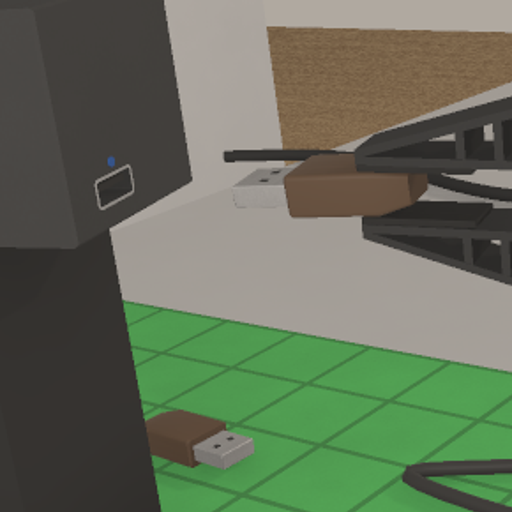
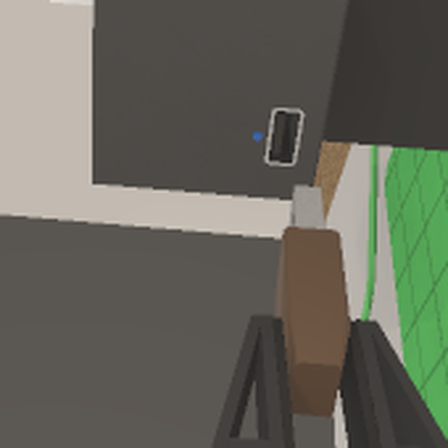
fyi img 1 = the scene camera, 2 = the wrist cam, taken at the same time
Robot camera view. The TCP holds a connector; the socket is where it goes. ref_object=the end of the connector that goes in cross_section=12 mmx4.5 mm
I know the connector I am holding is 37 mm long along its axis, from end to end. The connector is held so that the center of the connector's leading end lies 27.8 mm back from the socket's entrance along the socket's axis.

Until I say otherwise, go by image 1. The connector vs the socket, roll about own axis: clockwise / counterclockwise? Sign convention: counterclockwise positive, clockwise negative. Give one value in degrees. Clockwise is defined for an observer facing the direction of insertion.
2

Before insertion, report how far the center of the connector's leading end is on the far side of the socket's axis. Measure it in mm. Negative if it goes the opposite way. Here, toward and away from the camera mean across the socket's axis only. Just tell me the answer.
4.1

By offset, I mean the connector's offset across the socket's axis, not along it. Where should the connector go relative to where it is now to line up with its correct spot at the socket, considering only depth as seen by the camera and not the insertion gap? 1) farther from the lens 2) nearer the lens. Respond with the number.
2

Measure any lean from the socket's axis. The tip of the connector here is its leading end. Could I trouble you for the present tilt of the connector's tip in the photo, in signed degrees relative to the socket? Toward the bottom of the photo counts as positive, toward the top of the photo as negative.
+2°

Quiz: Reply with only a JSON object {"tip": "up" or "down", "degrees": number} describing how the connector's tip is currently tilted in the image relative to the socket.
{"tip": "down", "degrees": 2}

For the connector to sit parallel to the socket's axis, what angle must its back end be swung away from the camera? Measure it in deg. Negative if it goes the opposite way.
0

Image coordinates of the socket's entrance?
x=115, y=187

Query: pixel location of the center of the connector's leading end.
x=246, y=188

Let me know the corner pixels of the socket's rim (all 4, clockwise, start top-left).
x=96, y=183, x=128, y=166, x=133, y=190, x=100, y=207

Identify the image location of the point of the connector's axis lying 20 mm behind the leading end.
x=338, y=184

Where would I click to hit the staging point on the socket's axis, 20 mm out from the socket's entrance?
x=201, y=187

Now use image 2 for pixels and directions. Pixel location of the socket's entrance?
x=284, y=137

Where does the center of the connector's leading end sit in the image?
x=303, y=213

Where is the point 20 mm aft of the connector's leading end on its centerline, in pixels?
x=309, y=299

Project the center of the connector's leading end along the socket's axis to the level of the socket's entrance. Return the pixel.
x=293, y=121

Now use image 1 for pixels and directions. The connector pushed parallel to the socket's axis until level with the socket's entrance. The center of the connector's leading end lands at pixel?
x=126, y=187

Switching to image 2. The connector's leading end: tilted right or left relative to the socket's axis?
Right

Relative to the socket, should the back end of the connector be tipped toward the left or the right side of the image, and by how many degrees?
Toward the right side, 2 degrees
